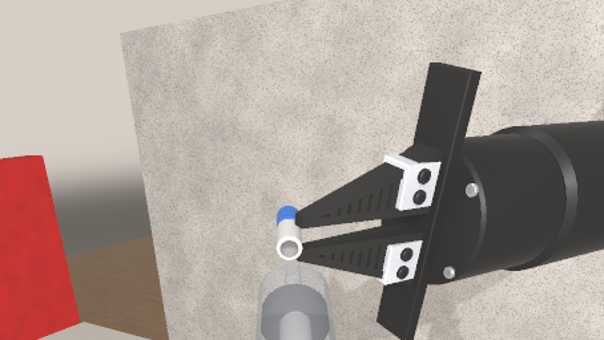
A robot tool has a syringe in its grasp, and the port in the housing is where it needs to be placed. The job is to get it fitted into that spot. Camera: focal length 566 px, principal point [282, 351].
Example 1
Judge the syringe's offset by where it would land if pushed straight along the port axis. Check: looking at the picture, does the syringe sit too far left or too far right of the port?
Too far right
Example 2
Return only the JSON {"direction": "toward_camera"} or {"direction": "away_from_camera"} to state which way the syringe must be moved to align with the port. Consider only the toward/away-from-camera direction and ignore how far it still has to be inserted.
{"direction": "toward_camera"}
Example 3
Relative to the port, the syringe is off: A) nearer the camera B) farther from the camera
B
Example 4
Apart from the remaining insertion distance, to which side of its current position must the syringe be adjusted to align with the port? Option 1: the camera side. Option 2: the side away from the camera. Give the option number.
1
